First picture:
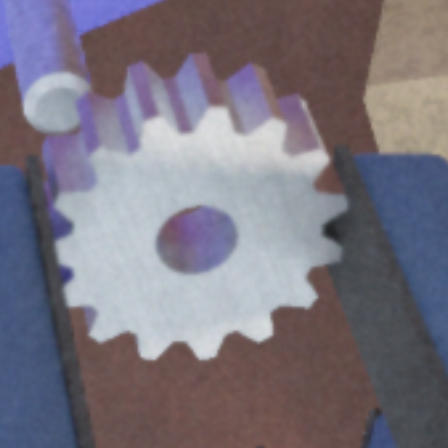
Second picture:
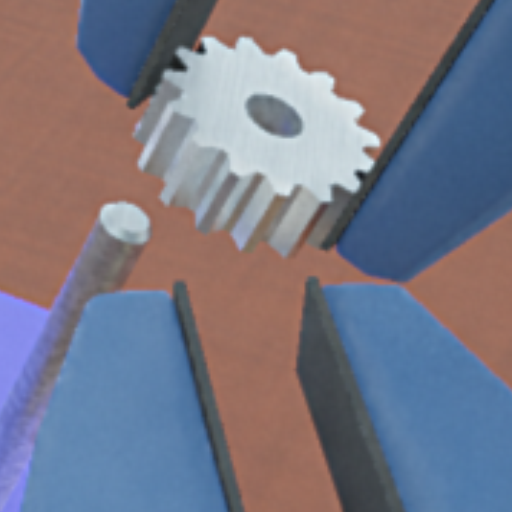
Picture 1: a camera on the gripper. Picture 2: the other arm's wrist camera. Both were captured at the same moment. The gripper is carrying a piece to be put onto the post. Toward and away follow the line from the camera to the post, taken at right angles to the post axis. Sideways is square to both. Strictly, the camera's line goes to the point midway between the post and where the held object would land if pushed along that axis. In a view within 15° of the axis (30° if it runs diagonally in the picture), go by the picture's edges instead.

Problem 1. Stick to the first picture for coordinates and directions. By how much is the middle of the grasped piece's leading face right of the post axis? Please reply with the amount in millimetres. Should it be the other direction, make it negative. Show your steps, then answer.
Leading end at (178, 182), post at (60, 109)
Gap along the axis ≈ 11.5 mm
Pushed straight on, it lands at (154, 101)
Its miss has a component of 93.4 px right
Scale that way ≈ 13.06 px/mm
Offset = 93.4 / 13.06 = 7.2 mm
=> 7.2
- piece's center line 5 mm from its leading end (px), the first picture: (190, 222)
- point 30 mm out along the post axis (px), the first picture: (113, 349)
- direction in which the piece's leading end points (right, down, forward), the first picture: [-0.08, -0.60, 0.79]
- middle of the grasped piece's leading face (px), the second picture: (240, 173)
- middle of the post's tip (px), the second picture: (129, 217)
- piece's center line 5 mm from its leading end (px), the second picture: (263, 134)
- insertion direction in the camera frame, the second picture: [-0.33, 0.63, 0.71]
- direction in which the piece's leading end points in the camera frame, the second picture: [-0.34, 0.62, 0.71]
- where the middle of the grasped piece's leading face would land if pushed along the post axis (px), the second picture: (191, 259)
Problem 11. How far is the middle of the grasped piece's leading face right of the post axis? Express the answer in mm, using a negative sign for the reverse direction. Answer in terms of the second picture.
7.2
